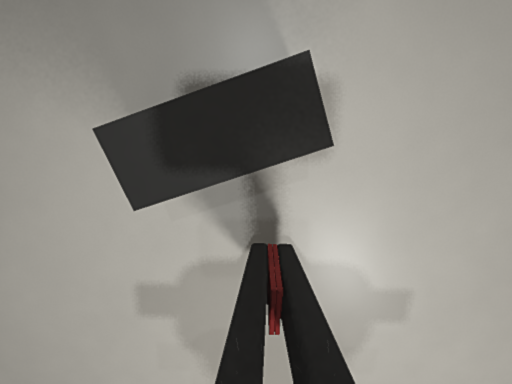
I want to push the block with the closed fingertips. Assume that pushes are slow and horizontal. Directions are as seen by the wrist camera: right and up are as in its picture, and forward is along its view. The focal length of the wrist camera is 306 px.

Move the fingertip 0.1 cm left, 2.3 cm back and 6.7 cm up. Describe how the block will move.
It slides, and turns counterclockwise by about 35° (seen from above).

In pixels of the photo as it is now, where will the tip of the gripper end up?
(270, 122)

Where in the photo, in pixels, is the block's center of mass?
(221, 128)
